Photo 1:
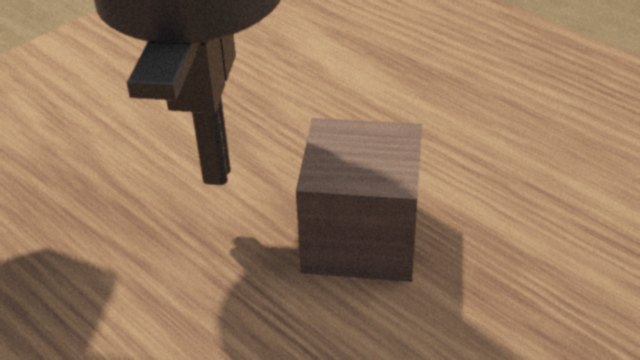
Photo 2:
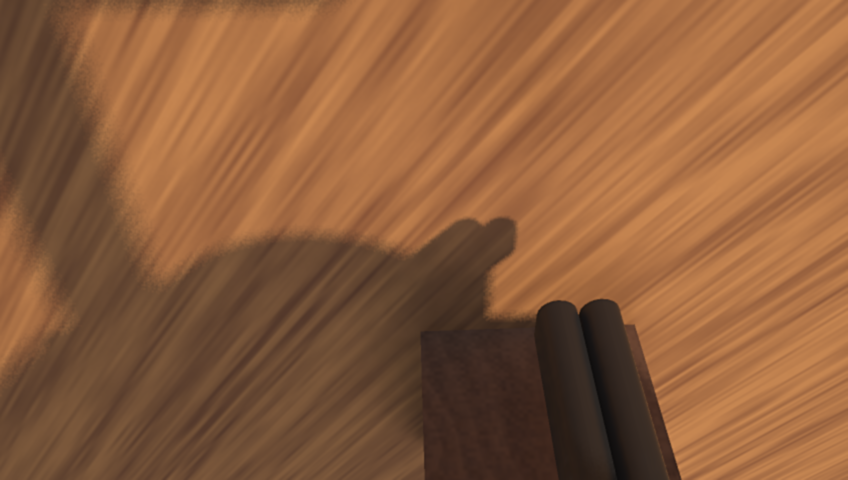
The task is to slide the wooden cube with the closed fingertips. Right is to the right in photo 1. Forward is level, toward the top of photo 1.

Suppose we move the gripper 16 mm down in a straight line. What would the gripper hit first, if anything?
Nothing
